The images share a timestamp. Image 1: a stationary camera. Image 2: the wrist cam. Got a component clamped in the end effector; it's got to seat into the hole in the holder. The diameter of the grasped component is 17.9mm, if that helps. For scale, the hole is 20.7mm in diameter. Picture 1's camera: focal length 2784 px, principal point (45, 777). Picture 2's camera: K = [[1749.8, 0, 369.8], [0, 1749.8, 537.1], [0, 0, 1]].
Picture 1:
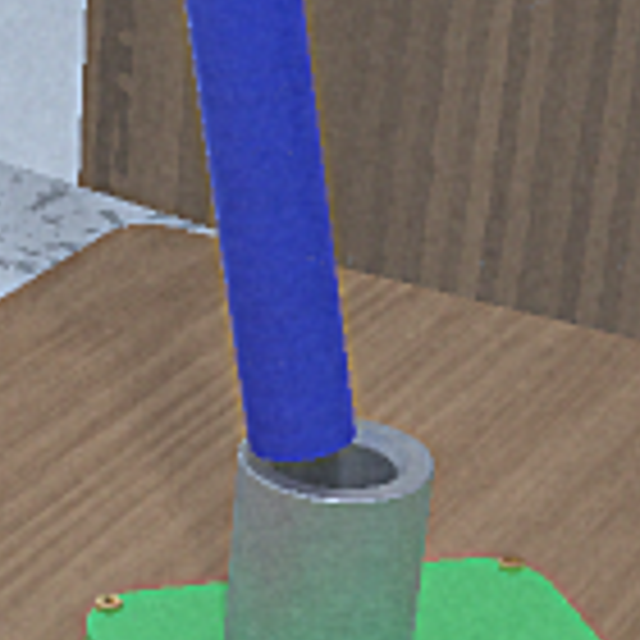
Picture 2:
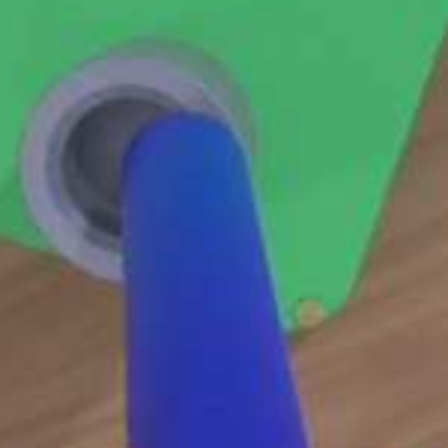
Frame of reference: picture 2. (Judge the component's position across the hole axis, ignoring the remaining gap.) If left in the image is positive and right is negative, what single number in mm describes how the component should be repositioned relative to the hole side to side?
+8.4 mm
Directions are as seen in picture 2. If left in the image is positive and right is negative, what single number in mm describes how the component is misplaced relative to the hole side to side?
-8.4 mm
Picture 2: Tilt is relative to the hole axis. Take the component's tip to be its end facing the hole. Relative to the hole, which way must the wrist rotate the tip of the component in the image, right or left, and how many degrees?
Right, 7 degrees
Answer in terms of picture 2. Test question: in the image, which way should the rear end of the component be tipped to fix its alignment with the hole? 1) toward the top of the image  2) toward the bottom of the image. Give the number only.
1
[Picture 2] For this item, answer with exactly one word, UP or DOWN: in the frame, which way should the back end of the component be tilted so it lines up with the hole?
UP
